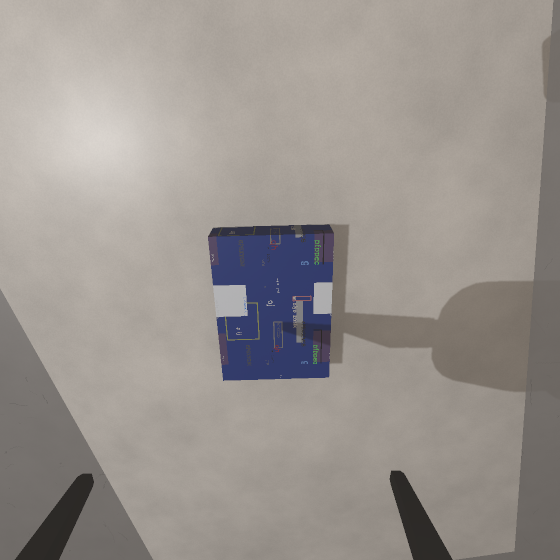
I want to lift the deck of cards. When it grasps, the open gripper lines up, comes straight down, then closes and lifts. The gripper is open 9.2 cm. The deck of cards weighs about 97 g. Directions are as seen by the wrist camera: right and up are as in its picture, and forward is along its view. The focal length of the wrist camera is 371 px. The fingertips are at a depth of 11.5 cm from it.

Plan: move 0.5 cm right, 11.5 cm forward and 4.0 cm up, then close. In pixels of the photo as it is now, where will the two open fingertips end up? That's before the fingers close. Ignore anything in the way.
(194, 313) and (343, 312)

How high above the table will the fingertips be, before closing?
0.7 cm

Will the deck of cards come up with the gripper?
Yes.
